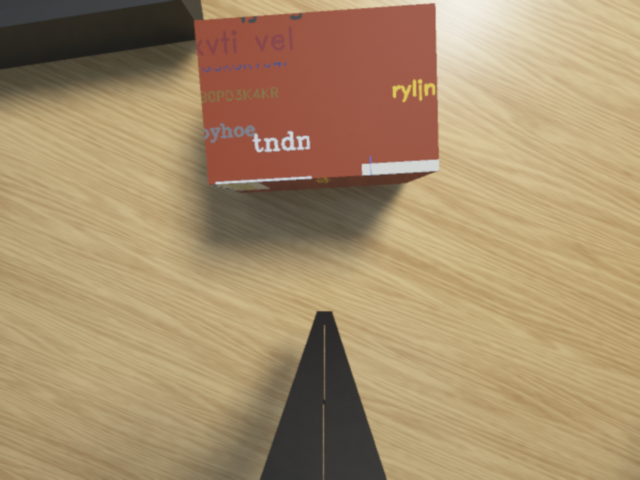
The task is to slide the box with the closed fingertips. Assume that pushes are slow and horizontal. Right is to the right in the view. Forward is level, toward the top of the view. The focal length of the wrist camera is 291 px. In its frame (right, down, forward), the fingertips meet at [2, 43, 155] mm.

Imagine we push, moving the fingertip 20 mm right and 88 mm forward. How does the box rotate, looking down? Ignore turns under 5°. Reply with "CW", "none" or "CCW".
CCW

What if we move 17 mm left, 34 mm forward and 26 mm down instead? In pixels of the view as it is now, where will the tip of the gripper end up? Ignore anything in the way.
[296, 250]
